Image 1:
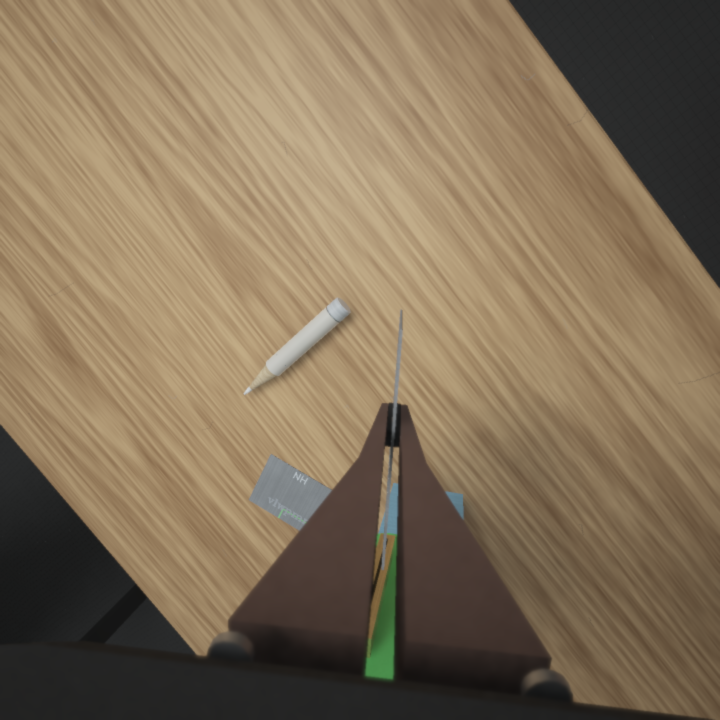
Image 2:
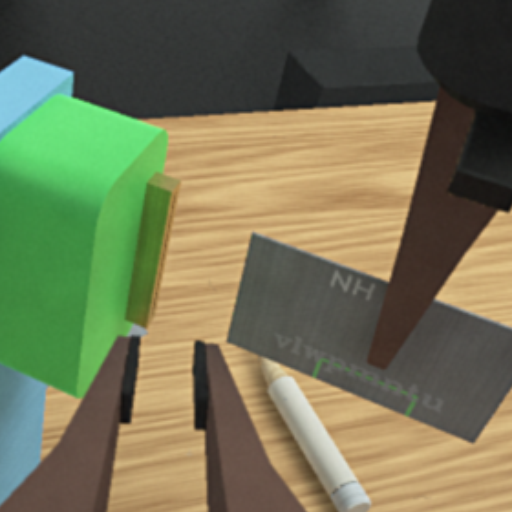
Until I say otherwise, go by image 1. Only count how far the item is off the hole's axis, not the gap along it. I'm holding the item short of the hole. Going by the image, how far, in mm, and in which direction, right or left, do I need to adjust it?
2 mm, left
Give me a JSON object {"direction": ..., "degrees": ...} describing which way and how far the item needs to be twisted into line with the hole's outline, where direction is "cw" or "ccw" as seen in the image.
{"direction": "cw", "degrees": 8}
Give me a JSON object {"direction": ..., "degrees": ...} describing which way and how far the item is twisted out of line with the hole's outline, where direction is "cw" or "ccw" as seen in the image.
{"direction": "ccw", "degrees": 8}
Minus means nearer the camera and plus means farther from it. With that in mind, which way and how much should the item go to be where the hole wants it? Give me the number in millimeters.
+1 mm
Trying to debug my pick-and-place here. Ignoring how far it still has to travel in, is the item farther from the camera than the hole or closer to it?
Closer
